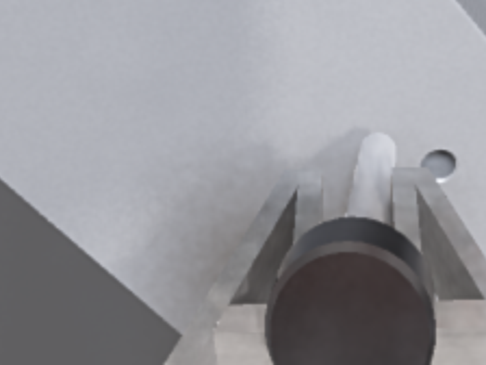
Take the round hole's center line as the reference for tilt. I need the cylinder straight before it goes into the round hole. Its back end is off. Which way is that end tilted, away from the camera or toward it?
Toward the camera.

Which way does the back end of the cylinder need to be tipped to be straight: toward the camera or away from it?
The back end needs to be tipped away from the camera.

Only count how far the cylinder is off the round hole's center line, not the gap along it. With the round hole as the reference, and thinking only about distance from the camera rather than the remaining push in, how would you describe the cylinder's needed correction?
Further from the camera

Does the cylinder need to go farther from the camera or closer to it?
Farther from the camera, by 10.4 mm.

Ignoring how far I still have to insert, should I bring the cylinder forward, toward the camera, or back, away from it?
I should bring it back.

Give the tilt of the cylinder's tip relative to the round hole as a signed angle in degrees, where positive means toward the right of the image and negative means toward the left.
+5°

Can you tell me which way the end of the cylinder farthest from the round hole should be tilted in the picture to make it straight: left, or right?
Right

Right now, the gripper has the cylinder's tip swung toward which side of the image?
Right

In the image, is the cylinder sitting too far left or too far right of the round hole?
Left

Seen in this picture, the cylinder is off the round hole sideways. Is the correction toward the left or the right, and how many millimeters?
Toward the right, 7.0 mm
